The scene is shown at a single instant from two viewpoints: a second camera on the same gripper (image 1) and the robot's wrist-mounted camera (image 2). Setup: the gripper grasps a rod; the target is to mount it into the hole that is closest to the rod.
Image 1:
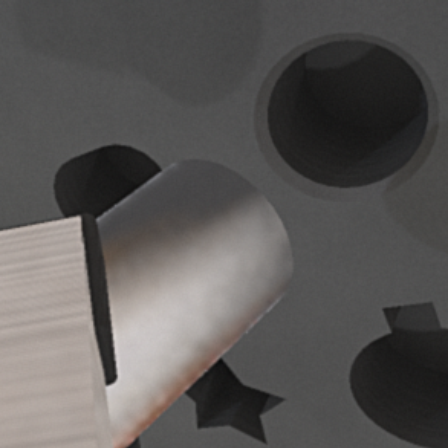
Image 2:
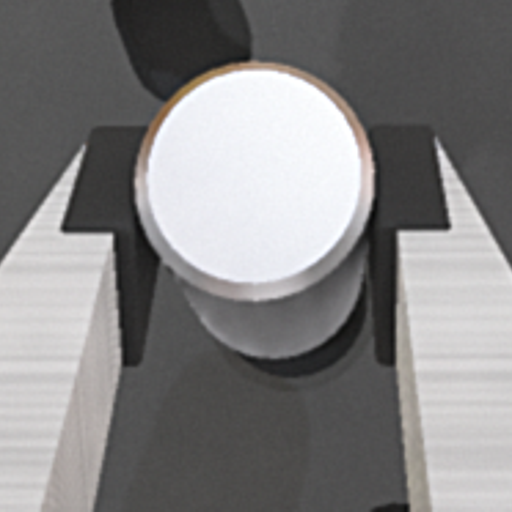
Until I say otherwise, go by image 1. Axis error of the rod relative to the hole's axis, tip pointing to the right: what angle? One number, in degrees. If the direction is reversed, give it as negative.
14

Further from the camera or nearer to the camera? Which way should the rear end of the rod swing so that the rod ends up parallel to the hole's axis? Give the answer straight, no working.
nearer

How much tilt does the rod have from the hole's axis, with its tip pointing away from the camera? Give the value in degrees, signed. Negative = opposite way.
-8

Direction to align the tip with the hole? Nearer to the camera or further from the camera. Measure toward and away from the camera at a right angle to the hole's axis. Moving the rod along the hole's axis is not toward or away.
nearer

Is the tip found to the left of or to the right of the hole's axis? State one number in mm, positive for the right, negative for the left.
-6

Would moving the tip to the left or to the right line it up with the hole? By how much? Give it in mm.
6 mm right
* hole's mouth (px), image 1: (340, 124)
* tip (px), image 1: (222, 234)
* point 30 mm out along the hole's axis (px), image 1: (278, 232)
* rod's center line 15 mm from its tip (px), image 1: (151, 294)
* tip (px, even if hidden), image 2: (274, 265)
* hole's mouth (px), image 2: (291, 298)
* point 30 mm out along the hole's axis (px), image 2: (287, 327)
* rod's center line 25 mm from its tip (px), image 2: (265, 226)
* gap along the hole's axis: 30 mm
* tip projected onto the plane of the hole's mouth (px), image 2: (280, 245)
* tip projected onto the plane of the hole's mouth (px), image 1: (288, 132)

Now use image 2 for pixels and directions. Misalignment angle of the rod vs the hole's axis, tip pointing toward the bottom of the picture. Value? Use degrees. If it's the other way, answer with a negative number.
16
